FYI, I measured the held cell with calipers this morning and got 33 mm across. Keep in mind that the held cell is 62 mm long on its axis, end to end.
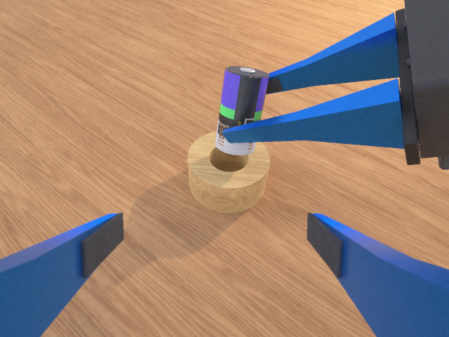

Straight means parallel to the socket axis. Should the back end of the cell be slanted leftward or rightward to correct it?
It should be slanted leftward.
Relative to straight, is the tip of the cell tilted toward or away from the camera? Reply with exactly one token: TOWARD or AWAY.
TOWARD
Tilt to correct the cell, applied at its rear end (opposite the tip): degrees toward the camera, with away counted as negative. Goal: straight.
17°
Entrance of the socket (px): (228, 157)
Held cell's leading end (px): (234, 146)
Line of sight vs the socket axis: 46°
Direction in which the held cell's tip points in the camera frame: [-0.13, 0.86, 0.48]
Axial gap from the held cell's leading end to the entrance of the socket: 13.7 mm
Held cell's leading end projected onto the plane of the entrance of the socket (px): (233, 158)
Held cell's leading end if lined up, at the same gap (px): (229, 145)
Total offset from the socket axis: 4.3 mm
